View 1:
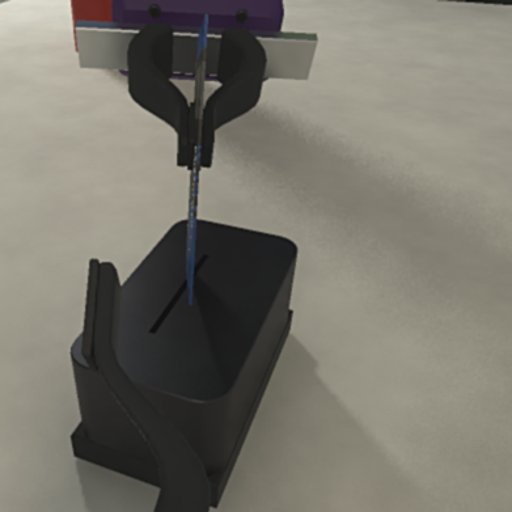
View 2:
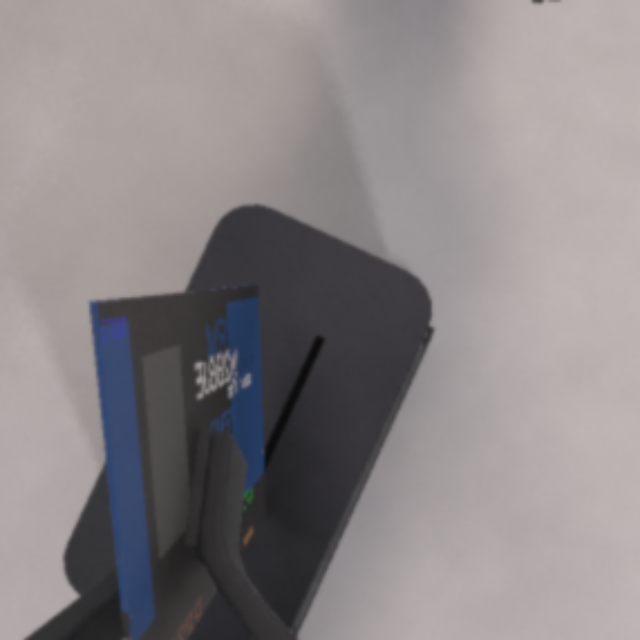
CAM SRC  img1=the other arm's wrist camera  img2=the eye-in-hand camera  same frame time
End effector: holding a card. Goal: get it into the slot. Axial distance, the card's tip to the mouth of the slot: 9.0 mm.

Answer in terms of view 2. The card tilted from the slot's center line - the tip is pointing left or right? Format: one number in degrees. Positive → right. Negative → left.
3

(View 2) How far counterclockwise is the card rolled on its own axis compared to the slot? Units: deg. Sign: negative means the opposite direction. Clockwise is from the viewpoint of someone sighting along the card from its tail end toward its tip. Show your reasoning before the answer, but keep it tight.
Across its tip, its midline runs from (256, 291) to (264, 505)
Matched to the slot, that would run from (300, 301) to (223, 496)
So it's rolled about 23° counterclockwise
=> 23

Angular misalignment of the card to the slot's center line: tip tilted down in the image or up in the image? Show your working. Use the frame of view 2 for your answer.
Tip at (260, 403)
50 mm back along its center line: (200, 455)
If it were straight, that would be at (213, 356)
The difference has a component of 96.6 px down in the image
At about 5.89 px/mm, that's 96.6 / 5.89 = 16.4 mm
Its tail end leans asin(16.4 / 50) = 19° that way, so its tip points up in the image
=> Up

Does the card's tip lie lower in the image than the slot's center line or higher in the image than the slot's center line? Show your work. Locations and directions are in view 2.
Tip at (260, 403), slot at (275, 436)
Gap along the axis ≈ 9.0 mm
Pushed straight in, it lands at (266, 408)
Its miss has a component of 27.9 px up in the image
Scale that way ≈ 3.98 px/mm
Offset = 27.9 / 3.98 = 7.0 mm
=> Higher

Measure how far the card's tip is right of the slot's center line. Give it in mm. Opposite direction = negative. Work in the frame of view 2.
-2.3
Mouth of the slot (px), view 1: (181, 290)
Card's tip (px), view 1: (188, 282)
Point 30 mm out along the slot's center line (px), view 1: (181, 223)
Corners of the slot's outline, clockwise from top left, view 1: (203, 254), (209, 255), (154, 333), (148, 332)
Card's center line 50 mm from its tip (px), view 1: (195, 143)
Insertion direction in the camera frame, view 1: [0.00, 0.78, 0.63]
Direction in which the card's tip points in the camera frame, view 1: [-0.05, 0.94, 0.34]
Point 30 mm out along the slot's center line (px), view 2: (255, 421)
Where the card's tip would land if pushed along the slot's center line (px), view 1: (187, 301)

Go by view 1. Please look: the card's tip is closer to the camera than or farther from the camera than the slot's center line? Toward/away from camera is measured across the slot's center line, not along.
Closer

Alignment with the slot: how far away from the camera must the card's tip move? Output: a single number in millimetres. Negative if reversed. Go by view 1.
6.9
